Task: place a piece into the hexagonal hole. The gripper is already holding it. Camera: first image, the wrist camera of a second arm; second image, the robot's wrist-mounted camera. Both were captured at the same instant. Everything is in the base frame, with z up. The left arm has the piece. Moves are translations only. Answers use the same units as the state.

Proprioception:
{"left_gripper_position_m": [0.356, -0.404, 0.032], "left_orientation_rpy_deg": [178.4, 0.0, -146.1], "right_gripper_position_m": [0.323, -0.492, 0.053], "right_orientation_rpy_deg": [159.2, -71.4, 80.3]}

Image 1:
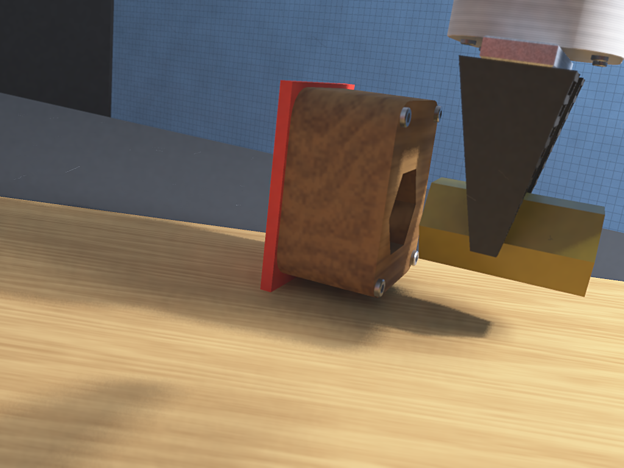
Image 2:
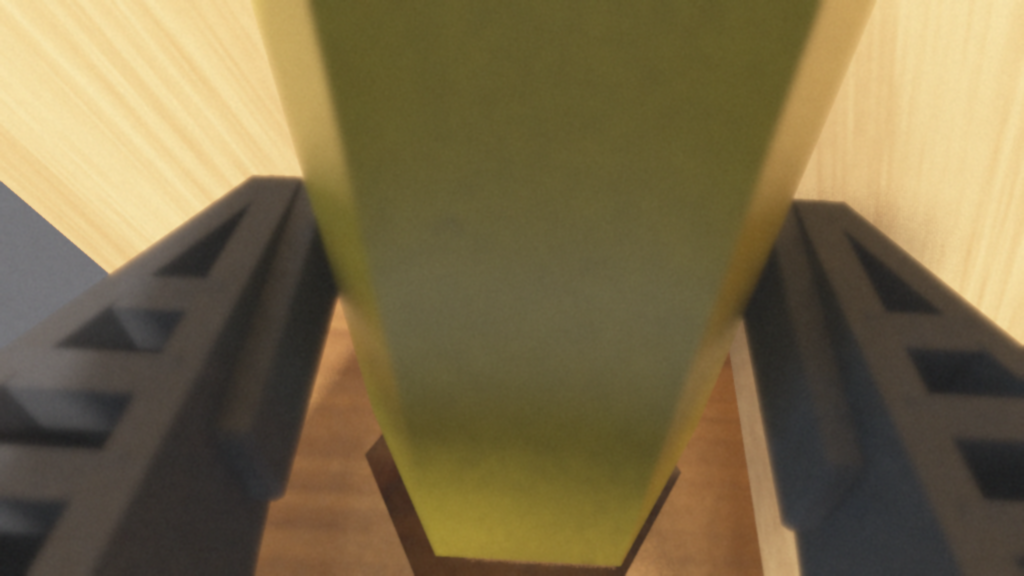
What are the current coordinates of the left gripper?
[0.356, -0.404, 0.032]

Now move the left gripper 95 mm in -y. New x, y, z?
[0.356, -0.499, 0.032]
